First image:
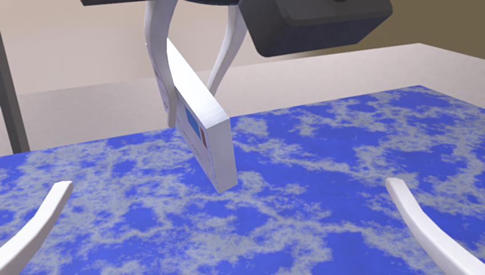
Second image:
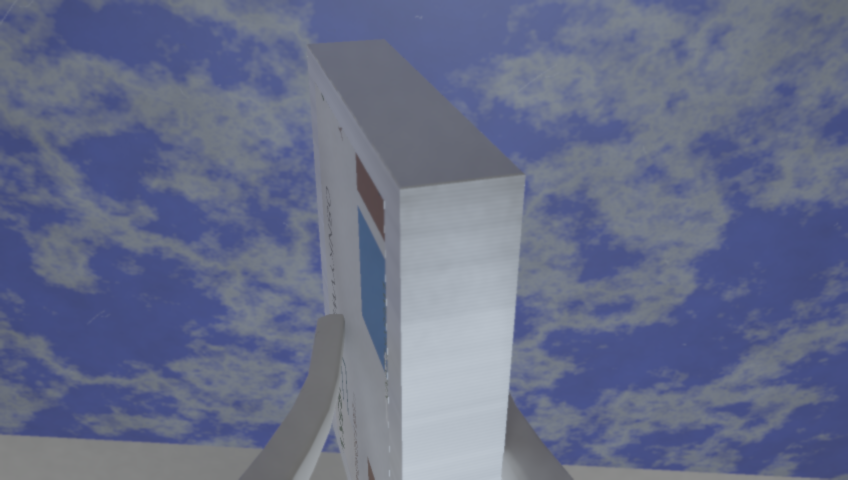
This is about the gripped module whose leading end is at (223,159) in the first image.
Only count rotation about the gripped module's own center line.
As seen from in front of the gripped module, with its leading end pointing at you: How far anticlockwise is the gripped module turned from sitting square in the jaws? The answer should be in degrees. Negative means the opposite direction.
15
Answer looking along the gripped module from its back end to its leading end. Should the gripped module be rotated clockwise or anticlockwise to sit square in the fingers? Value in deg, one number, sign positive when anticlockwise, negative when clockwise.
15
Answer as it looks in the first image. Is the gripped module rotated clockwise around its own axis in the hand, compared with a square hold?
No
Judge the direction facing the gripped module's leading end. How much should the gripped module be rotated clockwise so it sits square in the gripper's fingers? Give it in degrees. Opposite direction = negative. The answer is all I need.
15
